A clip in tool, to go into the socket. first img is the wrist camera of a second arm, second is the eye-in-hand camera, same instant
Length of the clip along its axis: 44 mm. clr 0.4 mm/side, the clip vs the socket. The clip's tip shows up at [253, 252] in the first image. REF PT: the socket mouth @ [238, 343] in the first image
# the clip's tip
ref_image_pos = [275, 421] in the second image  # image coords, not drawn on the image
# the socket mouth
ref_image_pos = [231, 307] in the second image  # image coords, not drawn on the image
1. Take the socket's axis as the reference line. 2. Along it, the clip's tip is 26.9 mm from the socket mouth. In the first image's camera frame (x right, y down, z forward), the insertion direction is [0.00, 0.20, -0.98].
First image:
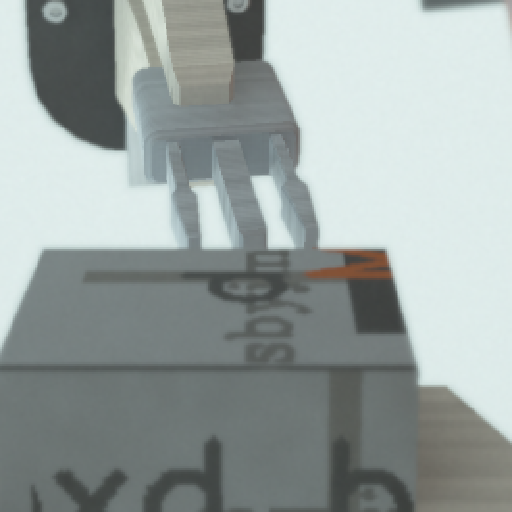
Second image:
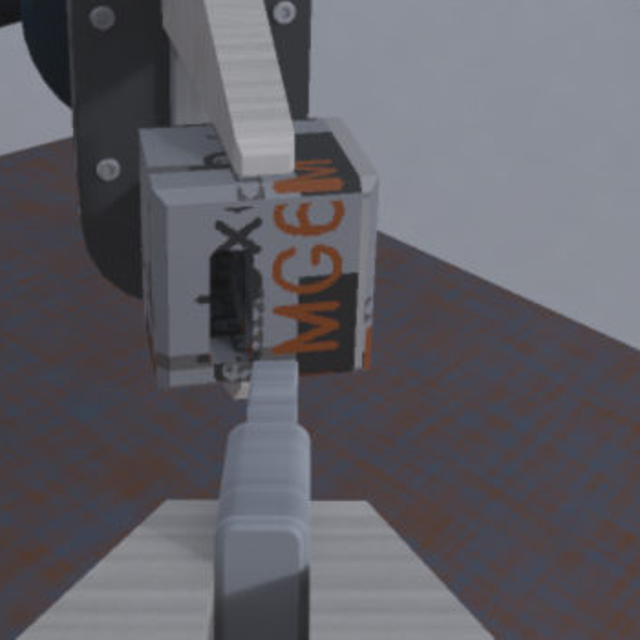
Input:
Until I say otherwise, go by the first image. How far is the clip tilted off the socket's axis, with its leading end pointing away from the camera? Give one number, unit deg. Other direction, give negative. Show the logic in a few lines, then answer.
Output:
Leading end at [253, 252]
30 mm back along its center line: [216, 130]
If it were straight, that would be at [253, 170]
The difference has a component of 41.9 px closer to the camera
At about 6.62 px/mm, that's 41.9 / 6.62 = 6.3 mm
Its back end leans asin(6.3 / 30) = 12° that way, so its leading end points farther from the camera
=> 12
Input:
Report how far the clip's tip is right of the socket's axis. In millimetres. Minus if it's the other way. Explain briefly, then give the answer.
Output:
Leading end at [253, 252], socket at [238, 343]
Gap along the axis ≈ 26.9 mm
Pushed straight in, it lands at [253, 357]
Its miss has a component of 14.9 px right
Scale that way ≈ 10.0 px/mm
Offset = 14.9 / 10.0 = 1.5 mm
=> 1.5
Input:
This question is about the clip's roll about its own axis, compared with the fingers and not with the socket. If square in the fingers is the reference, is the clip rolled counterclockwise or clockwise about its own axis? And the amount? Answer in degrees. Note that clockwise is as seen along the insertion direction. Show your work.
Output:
Across its leading end, its midline runs from [187, 257] to [318, 246]
Square in the fingers, that would run from [187, 257] to [318, 246]
So it's rolled about 0°
=> 0 deg
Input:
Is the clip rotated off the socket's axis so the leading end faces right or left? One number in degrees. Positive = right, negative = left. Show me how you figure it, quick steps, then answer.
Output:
Leading end at [253, 252]
30 mm back along its center line: [216, 130]
If it were straight, that would be at [253, 170]
The difference has a component of 37.4 px left
At about 6.95 px/mm, that's 37.4 / 6.95 = 5.4 mm
Its back end leans asin(5.4 / 30) = 10° that way, so its leading end points right
=> 10
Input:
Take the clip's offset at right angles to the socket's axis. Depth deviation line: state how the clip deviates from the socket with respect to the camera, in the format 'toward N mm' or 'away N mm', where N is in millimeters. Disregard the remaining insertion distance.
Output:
away 1.5 mm
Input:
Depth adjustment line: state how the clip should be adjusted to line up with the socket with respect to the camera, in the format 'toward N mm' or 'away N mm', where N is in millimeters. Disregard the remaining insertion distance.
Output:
toward 1.5 mm
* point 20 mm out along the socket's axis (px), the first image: [240, 263]
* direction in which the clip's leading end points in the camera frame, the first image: [0.18, 0.40, -0.90]
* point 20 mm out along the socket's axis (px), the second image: [254, 382]
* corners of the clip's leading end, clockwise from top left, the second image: [252, 361], [297, 361], [297, 480], [252, 480]
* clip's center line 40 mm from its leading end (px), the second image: [262, 607]
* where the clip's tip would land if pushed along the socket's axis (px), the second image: [241, 315]
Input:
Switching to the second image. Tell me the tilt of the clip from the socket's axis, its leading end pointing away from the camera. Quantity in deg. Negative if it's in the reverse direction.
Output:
13
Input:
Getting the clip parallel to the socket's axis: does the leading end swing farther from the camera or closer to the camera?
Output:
closer
